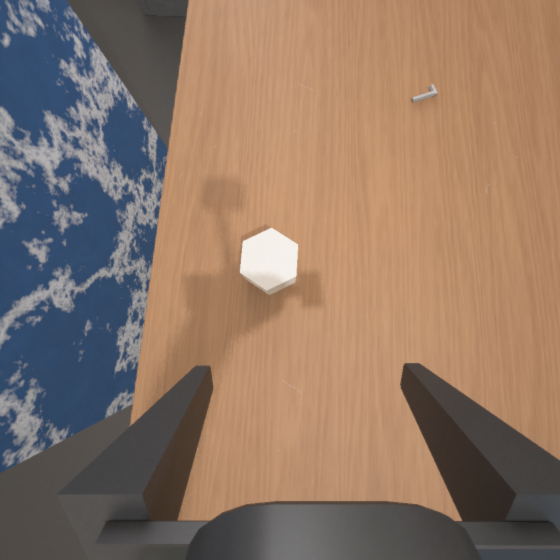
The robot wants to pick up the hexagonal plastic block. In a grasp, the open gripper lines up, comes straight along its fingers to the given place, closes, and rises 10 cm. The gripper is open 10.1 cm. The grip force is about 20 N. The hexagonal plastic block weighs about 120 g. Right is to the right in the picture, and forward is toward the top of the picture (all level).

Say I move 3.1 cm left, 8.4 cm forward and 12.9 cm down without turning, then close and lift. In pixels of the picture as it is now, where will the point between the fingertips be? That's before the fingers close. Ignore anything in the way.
[266, 270]

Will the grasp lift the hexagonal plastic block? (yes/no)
yes
